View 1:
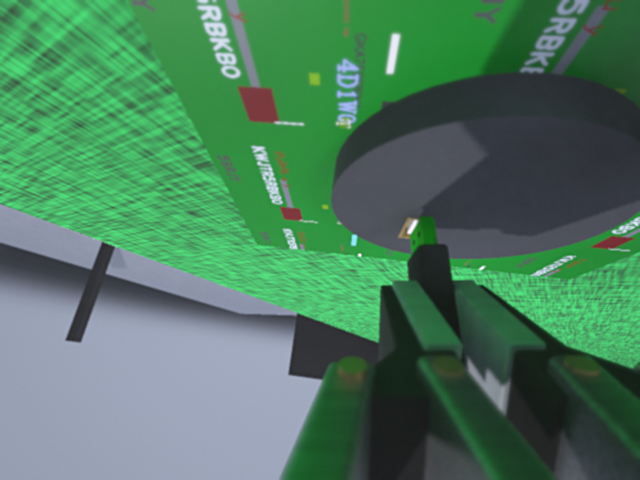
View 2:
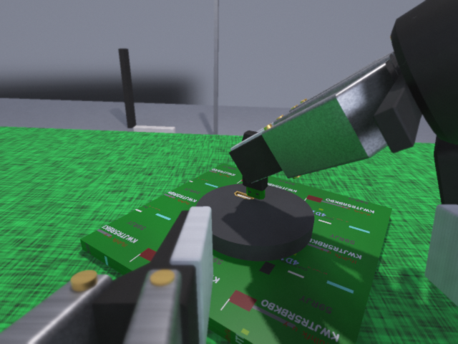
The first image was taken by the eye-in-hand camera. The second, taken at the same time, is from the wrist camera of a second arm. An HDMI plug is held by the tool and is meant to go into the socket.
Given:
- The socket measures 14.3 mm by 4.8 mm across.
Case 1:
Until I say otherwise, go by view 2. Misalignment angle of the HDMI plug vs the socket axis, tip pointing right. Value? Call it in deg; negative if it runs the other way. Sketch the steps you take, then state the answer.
Tip at (255, 196)
30 mm back along its center line: (255, 159)
If it were straight, that would be at (257, 157)
The difference has a component of 2.6 px left
At about 1.49 px/mm, that's 2.6 / 1.49 = 1.7 mm
Its rear end leans asin(1.7 / 30) = 3° that way, so its tip points right
Final answer: 3

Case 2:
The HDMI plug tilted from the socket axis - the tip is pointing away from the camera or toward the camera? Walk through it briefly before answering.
If it were straight, the HDMI plug would be seen about 62° from end-on
It's seen about 55° from end-on
Its rear end leans 62 - 55 = 7° toward the camera, so its tip points away from the camera
Final answer: Away

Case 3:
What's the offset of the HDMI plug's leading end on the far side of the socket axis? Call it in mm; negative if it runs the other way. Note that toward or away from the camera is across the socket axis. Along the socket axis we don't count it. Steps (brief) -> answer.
View 2: tip at (255, 196), socket at (243, 195)
View 1: tip at (422, 225), socket at (413, 229)
Let g be the gap along the axis, d the offset away from view 2's camera, and s the offset to the right in view 2
s ≈ 8.1 mm
In view 2 it looks -0.1 mm out along the axis: 0.88 g + 0.47 d - 0.01 s = -0.1
In view 1 it looks 2.7 mm across the axis (right is positive): -0.96 d - 0.27 s = 2.7
Solving: g = 2.7 mm, d = -5.1 mm
Final answer: -5.1
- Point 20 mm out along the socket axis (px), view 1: (411, 288)
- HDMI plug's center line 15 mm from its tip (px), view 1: (428, 273)
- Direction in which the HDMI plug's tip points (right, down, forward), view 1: [0.00, -0.93, 0.36]
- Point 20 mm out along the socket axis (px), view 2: (245, 170)
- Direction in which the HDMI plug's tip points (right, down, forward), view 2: [0.04, 0.87, 0.49]
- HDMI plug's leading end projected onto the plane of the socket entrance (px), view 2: (254, 199)
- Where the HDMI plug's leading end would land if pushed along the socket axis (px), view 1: (422, 217)
